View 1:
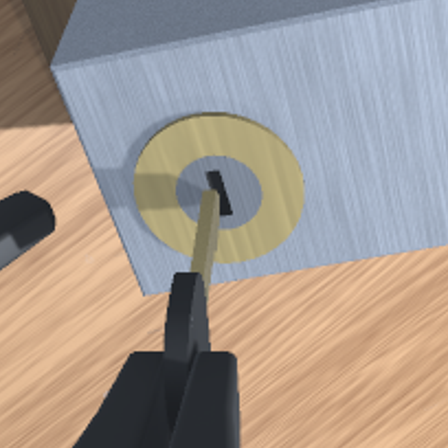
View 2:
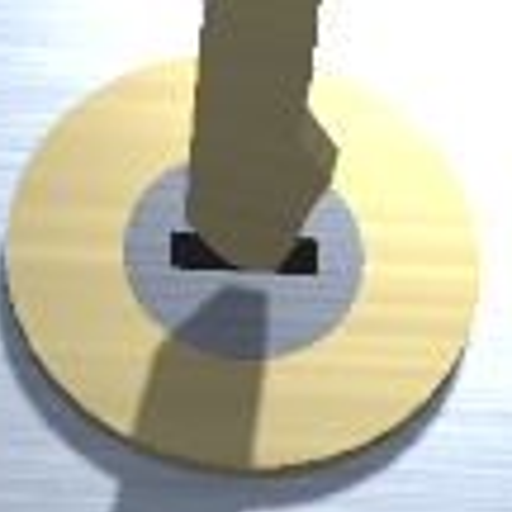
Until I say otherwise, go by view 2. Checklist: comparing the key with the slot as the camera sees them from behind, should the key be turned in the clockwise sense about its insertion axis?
No
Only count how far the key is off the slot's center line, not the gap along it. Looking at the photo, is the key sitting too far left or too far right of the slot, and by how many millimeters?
Too far right, 0.6 mm
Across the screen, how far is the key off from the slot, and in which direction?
0.6 mm to the right
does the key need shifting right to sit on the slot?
no
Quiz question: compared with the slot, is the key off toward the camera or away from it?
Toward it
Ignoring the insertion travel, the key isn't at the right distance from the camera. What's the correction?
Move it farther from the camera.
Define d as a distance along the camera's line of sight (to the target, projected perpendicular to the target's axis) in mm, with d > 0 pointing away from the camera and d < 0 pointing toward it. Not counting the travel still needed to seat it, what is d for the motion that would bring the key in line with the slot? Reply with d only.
1.0
